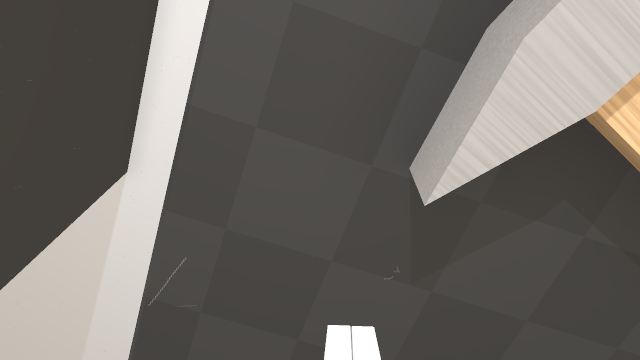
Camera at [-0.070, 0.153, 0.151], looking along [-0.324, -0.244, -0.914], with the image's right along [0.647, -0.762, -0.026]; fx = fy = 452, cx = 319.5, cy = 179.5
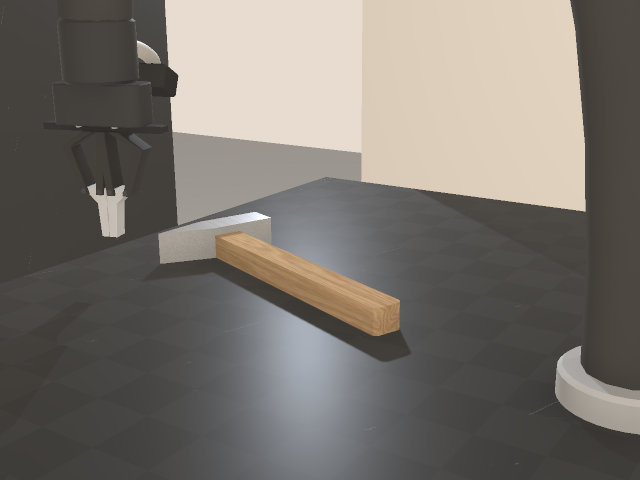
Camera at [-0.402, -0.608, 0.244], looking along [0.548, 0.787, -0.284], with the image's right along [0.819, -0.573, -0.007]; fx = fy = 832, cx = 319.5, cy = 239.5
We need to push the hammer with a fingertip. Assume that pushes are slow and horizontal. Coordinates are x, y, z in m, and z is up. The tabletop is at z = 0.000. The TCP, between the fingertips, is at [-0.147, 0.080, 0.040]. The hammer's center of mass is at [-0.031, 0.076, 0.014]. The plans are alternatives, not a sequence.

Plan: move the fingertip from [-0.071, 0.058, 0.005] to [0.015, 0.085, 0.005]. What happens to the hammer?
It slides, and turns counterclockwise by about 50° (seen from above).

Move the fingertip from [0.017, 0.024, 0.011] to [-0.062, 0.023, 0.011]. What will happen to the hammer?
It slides, and turns clockwise by about 35° (seen from above).

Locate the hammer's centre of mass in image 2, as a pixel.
[231, 240]

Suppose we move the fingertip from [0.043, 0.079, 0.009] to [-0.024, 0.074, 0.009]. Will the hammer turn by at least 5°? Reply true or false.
false

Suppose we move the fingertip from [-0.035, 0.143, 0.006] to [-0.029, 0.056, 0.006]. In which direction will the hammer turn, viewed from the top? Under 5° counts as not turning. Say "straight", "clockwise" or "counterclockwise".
straight

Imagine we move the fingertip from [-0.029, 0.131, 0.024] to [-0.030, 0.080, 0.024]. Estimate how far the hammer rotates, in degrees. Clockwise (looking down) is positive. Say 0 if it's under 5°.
0
